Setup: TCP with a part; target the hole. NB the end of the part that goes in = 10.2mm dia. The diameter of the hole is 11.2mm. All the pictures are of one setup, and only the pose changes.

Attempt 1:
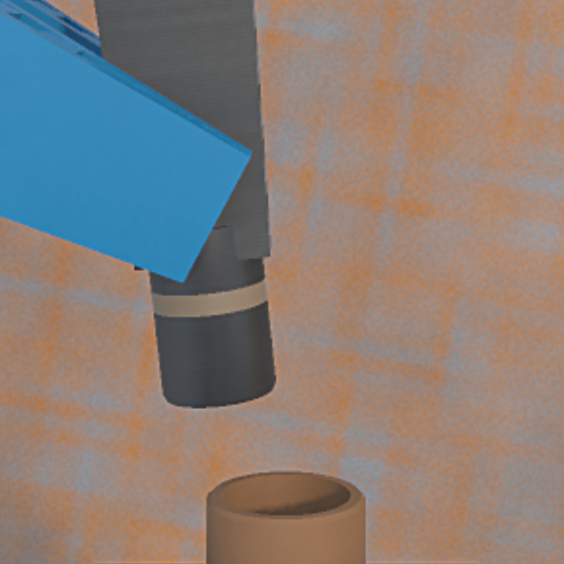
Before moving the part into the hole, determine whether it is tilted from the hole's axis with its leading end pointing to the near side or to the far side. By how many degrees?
1° to the far side

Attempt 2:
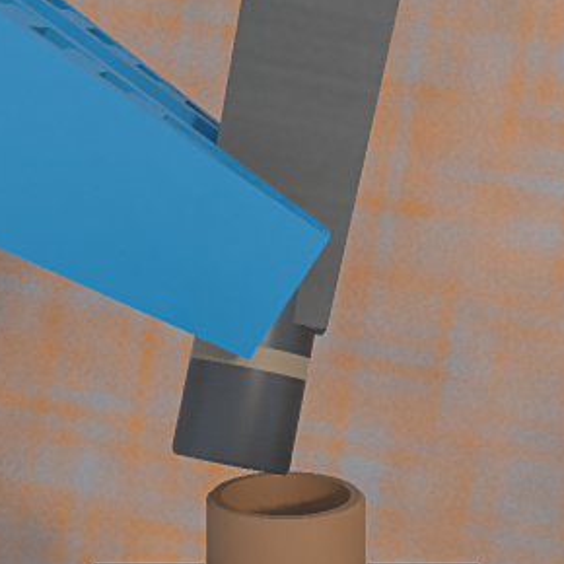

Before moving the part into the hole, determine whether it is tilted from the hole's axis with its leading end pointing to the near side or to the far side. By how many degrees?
16° to the near side

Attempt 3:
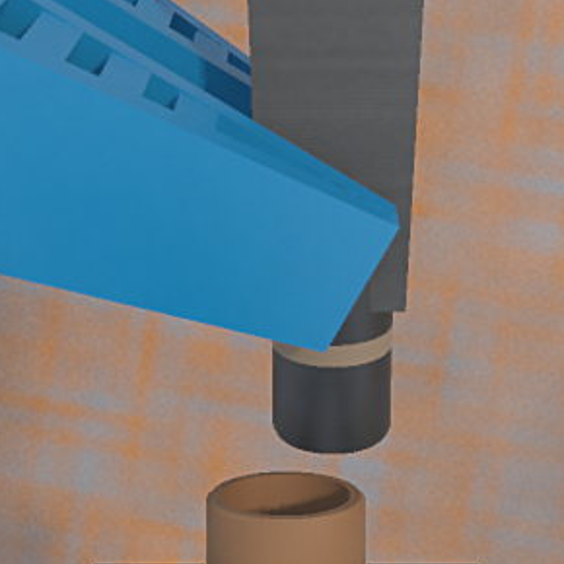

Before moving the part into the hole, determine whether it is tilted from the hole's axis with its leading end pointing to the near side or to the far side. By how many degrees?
12° to the far side

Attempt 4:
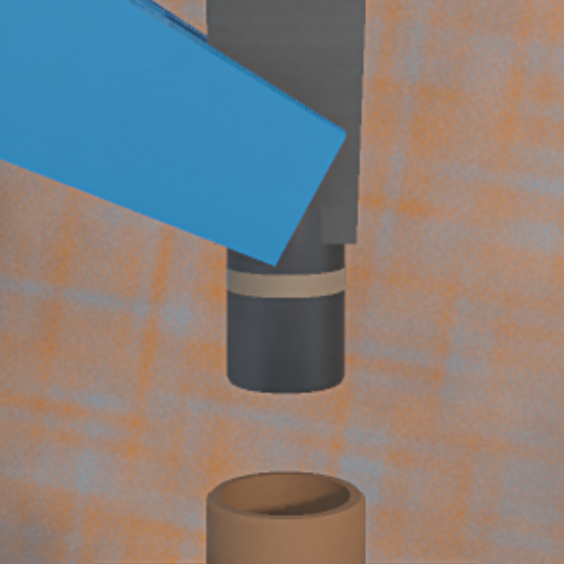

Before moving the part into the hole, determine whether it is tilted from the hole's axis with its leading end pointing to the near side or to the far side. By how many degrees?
0°

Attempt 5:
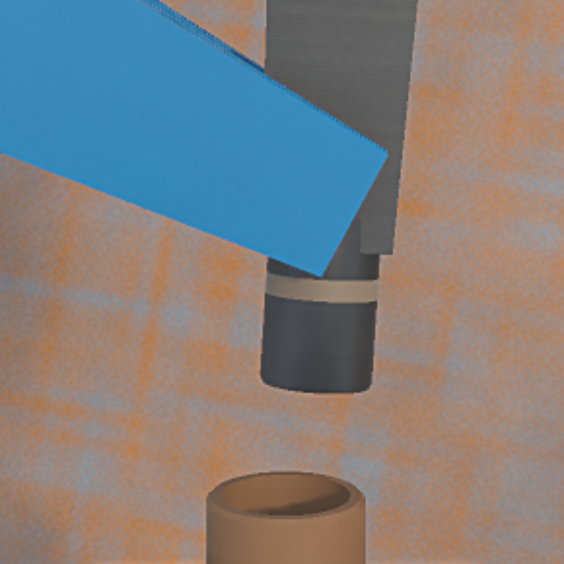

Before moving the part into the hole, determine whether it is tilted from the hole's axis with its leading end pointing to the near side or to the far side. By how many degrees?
4° to the near side

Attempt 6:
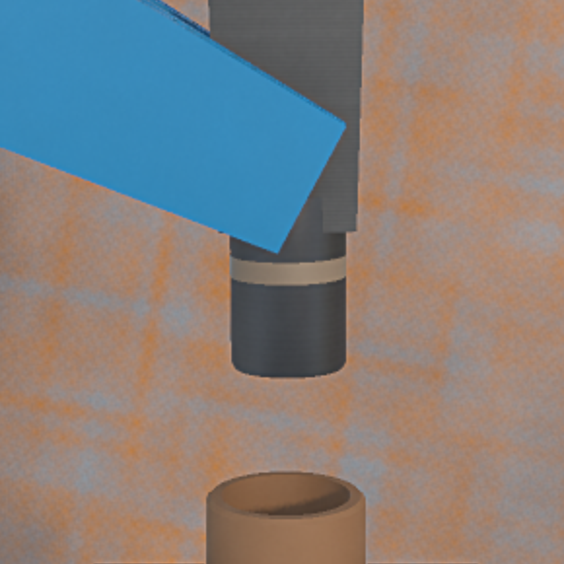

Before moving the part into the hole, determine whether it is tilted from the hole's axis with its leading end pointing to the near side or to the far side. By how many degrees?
0°

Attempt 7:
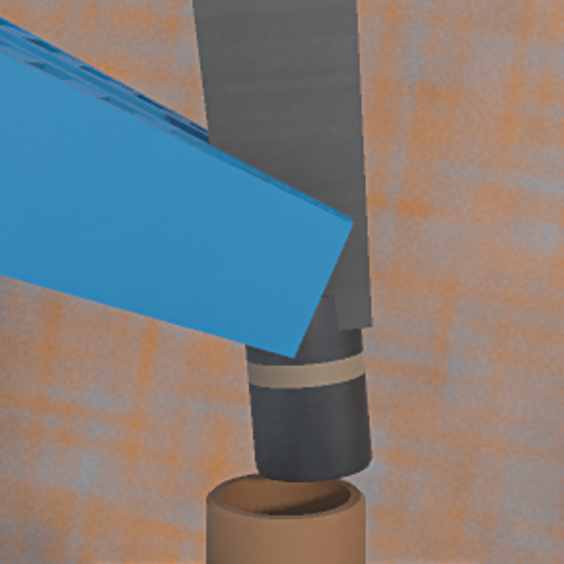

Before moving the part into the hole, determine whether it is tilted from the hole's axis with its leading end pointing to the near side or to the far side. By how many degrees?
2° to the near side

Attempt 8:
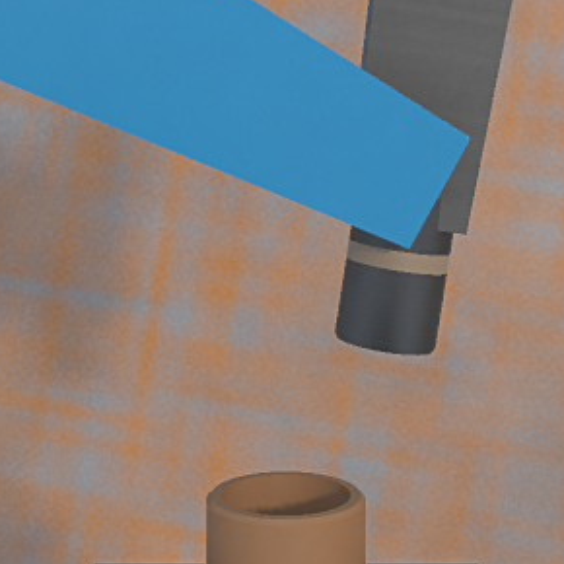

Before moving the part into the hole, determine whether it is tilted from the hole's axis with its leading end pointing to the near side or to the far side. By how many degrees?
2° to the near side
